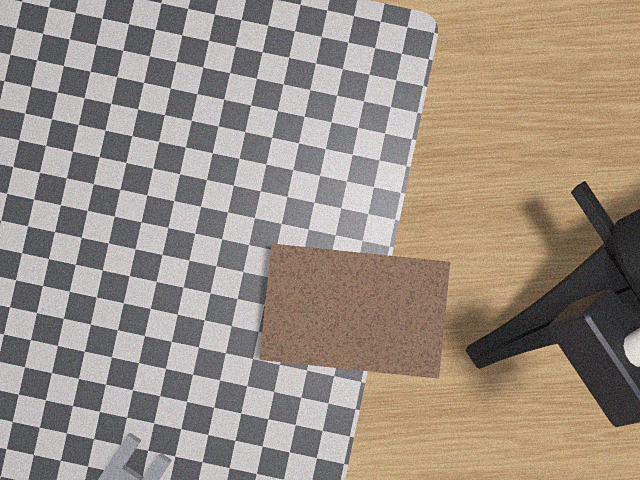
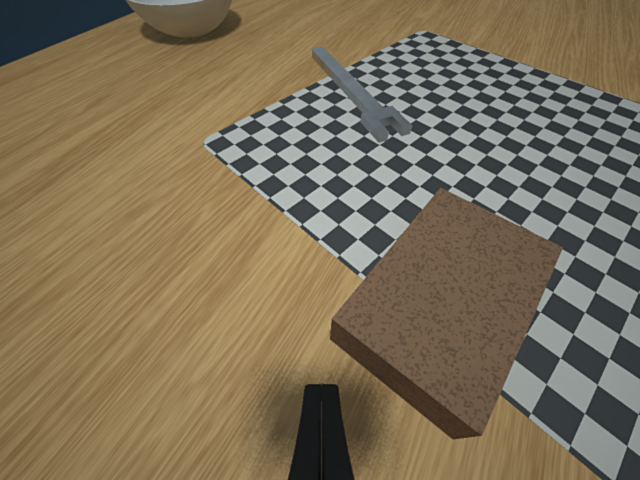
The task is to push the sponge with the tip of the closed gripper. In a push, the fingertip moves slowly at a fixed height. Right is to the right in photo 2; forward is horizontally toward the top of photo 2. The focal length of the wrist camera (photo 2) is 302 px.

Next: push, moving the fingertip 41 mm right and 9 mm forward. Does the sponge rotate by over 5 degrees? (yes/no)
yes

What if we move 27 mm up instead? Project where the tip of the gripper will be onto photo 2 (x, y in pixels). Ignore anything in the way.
[321, 374]

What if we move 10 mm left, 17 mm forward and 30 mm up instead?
[297, 328]
